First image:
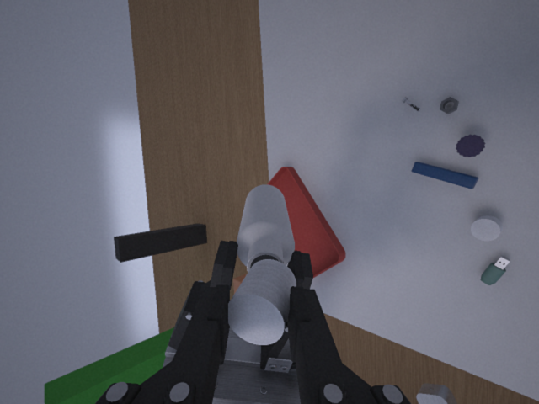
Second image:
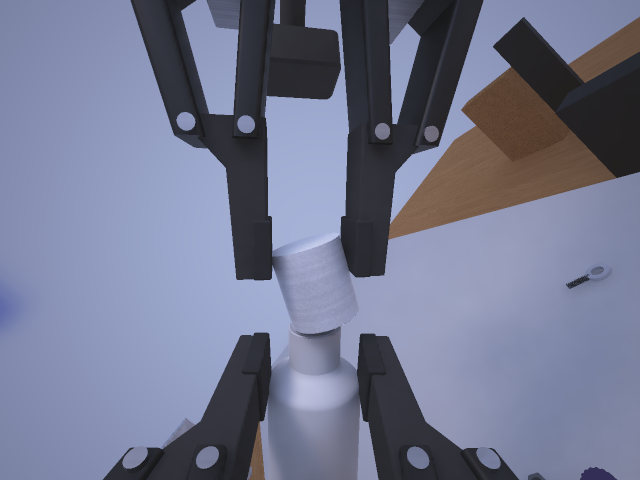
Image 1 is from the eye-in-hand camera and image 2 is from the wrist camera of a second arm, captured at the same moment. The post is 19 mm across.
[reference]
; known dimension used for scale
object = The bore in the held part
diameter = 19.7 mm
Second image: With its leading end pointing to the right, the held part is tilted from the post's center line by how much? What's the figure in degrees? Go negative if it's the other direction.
17

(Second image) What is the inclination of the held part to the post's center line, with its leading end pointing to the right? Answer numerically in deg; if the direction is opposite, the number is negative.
17

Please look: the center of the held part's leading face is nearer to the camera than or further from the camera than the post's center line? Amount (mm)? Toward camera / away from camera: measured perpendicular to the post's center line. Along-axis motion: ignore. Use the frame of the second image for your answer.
3.1 mm nearer
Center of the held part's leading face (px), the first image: (272, 280)
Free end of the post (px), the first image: (265, 268)
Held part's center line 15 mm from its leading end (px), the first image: (262, 300)
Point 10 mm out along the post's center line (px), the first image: (265, 280)
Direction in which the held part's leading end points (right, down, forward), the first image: [0.27, -0.29, 0.92]
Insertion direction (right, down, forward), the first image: [-0.02, -0.33, 0.94]
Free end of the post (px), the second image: (314, 325)
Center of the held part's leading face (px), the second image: (325, 315)
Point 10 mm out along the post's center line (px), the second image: (315, 299)
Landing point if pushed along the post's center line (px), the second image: (325, 329)
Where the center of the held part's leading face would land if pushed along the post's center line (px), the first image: (271, 274)

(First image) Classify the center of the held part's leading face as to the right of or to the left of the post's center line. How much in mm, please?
3.1 mm right

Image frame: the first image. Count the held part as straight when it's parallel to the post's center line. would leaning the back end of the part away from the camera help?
yes

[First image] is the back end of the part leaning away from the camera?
no
